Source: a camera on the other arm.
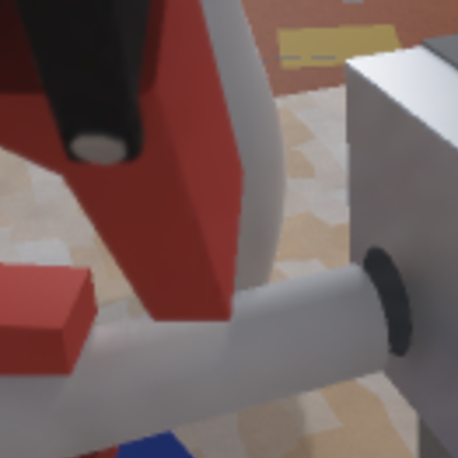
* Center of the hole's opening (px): x=386, y=301
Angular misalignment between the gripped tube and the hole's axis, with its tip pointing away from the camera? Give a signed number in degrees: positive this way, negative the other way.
0
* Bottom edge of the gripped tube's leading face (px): x=378, y=372
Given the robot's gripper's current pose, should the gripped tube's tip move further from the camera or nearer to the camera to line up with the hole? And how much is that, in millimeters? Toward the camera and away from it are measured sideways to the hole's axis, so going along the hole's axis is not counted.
Nearer, 1.6 mm
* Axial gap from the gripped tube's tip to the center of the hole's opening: 4.8 mm
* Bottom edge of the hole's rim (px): x=400, y=356
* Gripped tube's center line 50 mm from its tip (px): x=122, y=381
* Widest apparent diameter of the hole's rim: 113 px
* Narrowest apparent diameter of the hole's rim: 41 px
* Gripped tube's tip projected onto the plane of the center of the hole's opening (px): x=386, y=312
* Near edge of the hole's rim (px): x=407, y=295
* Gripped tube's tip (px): x=365, y=318
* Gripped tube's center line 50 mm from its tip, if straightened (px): x=122, y=382
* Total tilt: 0°
